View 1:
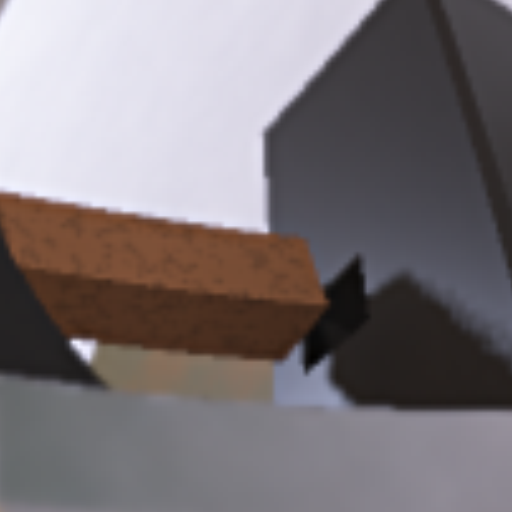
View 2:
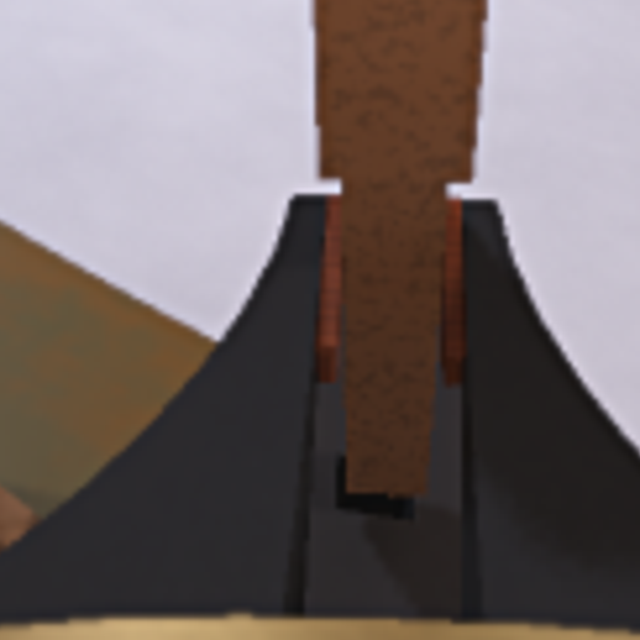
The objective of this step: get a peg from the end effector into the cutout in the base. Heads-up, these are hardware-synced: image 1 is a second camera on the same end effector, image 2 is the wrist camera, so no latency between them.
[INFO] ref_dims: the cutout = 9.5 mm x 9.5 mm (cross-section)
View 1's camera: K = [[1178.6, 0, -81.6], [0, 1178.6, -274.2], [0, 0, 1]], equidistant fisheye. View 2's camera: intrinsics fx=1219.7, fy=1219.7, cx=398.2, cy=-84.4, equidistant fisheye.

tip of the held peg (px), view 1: [294, 300]
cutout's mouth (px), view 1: [332, 314]
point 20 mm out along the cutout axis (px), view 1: [178, 236]
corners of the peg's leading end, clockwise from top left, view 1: [305, 237], [328, 305], [283, 362], [264, 295]
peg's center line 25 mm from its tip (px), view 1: [66, 270]
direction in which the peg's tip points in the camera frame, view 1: [0.96, 0.26, 0.11]
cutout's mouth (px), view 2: [377, 485]
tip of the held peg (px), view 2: [387, 461]
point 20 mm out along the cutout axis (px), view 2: [417, 368]
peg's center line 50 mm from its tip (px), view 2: [395, 167]
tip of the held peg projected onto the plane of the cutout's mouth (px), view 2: [377, 490]
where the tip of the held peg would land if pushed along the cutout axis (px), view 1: [333, 319]
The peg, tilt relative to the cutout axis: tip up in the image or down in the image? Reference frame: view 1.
up
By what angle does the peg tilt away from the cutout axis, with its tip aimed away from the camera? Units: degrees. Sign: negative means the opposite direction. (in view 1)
+3
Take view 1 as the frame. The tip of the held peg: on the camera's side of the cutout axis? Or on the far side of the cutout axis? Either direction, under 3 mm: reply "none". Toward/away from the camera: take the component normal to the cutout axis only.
none
